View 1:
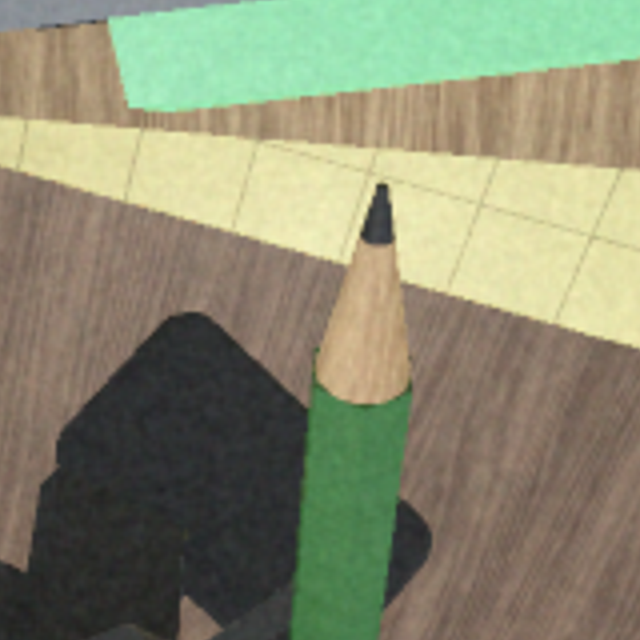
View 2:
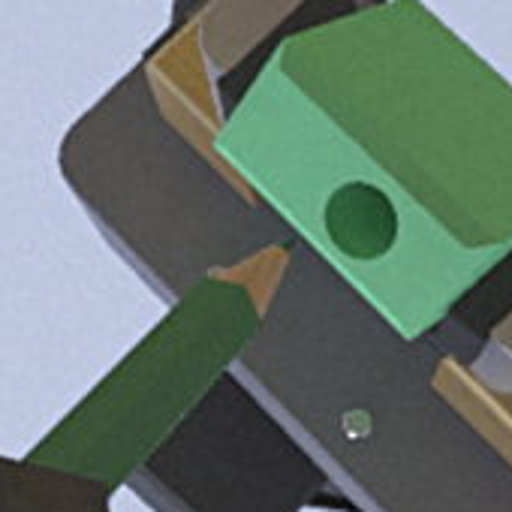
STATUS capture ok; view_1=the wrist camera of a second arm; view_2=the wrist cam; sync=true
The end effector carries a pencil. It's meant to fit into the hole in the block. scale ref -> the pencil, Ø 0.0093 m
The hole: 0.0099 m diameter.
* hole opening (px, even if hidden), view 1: [336, 43]
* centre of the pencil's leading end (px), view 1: [383, 185]
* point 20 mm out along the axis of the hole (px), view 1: [365, 256]
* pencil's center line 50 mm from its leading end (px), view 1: [336, 604]
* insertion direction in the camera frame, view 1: [-0.15, -0.81, -0.57]
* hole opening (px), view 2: [360, 221]
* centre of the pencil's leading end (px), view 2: [292, 239]
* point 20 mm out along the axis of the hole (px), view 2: [273, 269]
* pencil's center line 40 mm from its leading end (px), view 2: [133, 409]
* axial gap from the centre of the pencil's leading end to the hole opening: 13.2 mm
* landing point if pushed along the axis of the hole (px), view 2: [348, 209]
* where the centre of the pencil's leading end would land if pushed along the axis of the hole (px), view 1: [364, 40]
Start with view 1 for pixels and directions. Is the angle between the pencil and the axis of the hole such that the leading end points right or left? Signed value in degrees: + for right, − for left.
10.7
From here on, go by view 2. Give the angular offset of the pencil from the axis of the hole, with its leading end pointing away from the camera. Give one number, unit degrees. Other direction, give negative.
3.1
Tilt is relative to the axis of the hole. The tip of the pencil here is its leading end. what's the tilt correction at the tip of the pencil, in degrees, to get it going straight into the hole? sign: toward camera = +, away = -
+3.1°
